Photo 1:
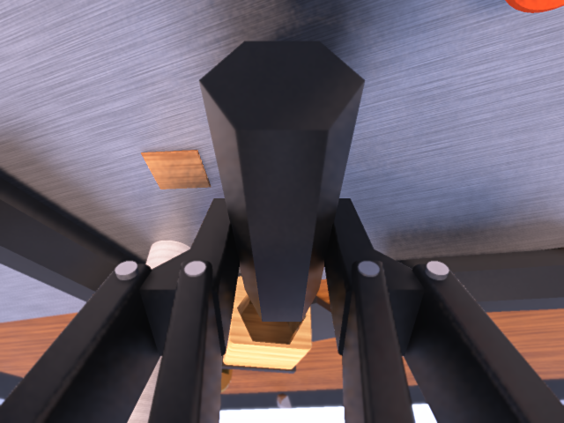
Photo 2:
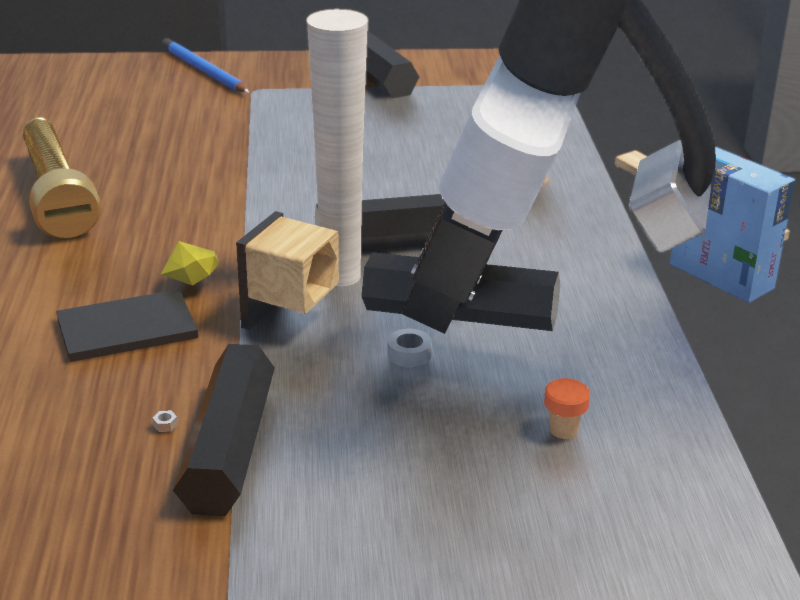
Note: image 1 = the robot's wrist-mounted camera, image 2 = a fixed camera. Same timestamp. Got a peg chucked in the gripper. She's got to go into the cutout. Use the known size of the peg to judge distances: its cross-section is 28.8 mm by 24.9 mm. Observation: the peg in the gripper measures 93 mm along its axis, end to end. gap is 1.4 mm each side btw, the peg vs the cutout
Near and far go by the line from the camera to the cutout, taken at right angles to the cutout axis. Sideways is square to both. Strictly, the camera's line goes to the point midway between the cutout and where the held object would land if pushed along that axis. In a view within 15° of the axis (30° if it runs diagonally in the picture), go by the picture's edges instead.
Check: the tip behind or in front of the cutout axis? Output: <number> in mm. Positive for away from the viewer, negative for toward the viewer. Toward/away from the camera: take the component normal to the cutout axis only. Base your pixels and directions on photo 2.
0.2
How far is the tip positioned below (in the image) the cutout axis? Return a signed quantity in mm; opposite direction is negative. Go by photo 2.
-1.9
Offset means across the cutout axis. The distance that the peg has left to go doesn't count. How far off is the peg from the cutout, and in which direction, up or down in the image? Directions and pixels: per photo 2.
1.9 mm up
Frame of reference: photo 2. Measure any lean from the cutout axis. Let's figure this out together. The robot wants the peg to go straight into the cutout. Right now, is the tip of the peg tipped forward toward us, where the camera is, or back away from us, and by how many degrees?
Forward toward us, 8.6 degrees.
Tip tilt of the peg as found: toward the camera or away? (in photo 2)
As found, the tip is tilted 8.6° toward the camera.
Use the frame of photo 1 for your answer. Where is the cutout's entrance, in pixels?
(272, 311)
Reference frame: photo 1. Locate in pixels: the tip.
(282, 289)
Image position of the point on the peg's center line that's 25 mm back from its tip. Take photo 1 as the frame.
(282, 259)
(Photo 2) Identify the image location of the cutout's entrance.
(321, 272)
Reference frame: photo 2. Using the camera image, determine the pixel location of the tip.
(369, 281)
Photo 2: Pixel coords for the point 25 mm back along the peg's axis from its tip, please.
(418, 286)
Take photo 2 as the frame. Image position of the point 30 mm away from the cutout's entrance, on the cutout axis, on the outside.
(374, 286)
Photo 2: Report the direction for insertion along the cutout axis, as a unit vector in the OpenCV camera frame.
[-0.89, -0.25, 0.37]
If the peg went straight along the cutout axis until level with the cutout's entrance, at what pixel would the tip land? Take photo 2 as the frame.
(322, 268)
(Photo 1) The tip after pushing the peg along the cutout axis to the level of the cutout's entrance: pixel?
(269, 314)
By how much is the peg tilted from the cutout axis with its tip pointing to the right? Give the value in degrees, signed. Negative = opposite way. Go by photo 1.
9.9
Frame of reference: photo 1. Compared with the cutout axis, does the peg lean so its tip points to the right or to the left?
right
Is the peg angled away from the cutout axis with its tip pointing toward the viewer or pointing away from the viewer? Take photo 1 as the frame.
away
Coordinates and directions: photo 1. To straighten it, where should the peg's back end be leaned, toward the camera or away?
It should be leaned away from the camera.
